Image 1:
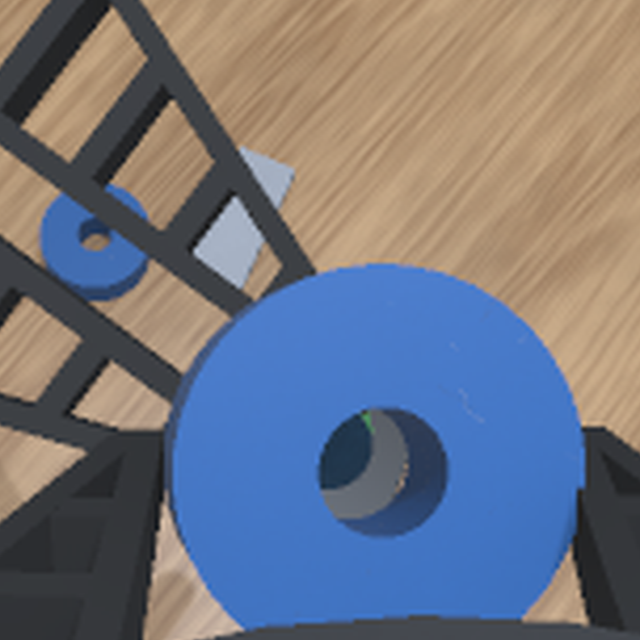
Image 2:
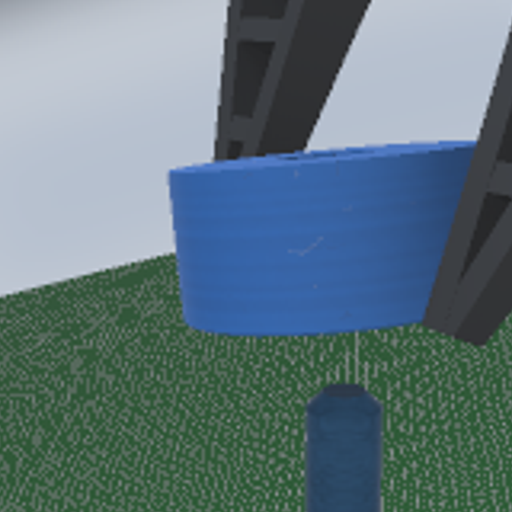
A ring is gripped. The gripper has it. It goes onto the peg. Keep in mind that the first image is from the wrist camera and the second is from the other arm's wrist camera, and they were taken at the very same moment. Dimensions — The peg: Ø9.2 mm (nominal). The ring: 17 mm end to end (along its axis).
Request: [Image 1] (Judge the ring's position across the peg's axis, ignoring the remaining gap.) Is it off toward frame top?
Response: No
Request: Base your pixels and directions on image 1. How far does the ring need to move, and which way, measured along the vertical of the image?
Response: 1 mm toward the top
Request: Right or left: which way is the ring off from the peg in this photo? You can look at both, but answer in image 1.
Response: It's off to the right.
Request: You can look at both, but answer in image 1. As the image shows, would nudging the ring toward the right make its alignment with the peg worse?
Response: Yes
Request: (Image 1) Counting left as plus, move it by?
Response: 2 mm
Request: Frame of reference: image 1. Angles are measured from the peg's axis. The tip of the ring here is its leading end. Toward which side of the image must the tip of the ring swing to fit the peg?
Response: Right
